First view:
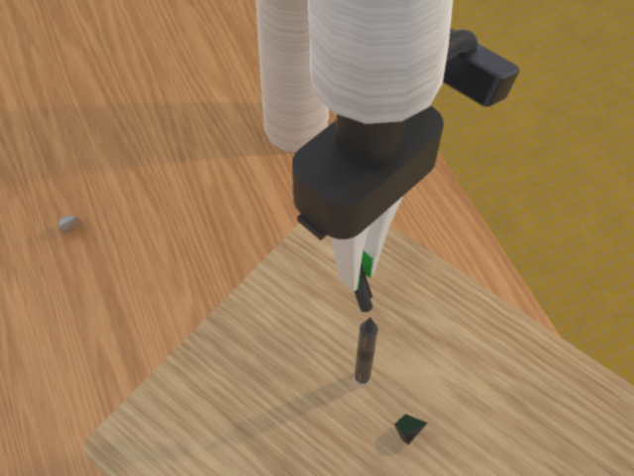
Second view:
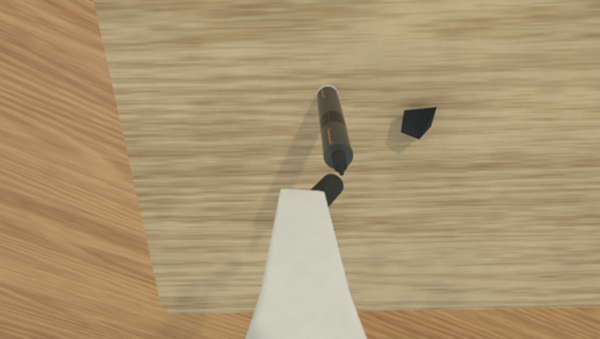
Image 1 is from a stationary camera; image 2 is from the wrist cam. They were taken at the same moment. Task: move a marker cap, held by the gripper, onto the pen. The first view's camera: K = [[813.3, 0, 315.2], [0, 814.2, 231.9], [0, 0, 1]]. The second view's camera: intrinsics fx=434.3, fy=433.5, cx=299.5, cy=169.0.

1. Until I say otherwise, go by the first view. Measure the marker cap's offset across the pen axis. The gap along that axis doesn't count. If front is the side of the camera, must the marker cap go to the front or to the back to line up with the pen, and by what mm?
To the front, 3.0 mm.

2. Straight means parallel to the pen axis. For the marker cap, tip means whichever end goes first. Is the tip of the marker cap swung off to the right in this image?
Yes.

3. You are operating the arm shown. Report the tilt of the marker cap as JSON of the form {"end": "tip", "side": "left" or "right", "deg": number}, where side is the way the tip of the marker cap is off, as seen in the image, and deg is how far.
{"end": "tip", "side": "right", "deg": 19.2}

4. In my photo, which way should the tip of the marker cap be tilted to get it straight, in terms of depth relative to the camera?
Away from the camera

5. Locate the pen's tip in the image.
[370, 318]

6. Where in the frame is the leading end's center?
[366, 307]

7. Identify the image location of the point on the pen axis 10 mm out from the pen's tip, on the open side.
[371, 312]

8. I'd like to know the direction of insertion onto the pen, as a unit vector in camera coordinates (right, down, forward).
[0.00, 0.53, 0.85]

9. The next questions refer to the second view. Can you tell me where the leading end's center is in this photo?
[332, 184]

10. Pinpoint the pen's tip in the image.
[341, 173]

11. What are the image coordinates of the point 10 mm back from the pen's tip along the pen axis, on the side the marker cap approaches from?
[343, 184]

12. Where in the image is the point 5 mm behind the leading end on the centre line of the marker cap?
[328, 188]

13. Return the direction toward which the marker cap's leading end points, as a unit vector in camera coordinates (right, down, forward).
[0.43, -0.35, 0.83]

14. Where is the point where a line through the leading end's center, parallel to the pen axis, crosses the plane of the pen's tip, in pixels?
[331, 172]

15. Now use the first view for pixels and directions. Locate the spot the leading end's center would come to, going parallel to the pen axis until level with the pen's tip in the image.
[365, 314]

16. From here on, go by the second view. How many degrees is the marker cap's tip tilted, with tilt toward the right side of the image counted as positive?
24.0°

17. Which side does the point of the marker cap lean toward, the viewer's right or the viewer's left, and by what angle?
The viewer's right, 24.0°
